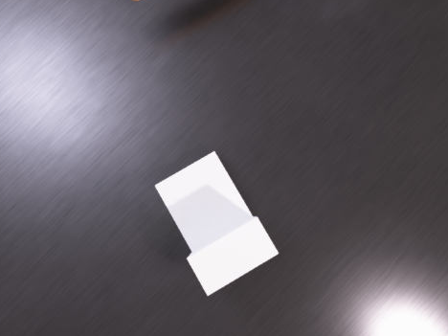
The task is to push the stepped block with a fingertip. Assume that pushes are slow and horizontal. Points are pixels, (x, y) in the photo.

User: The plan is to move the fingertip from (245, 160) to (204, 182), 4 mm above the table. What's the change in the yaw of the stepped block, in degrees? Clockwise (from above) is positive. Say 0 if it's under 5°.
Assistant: -25
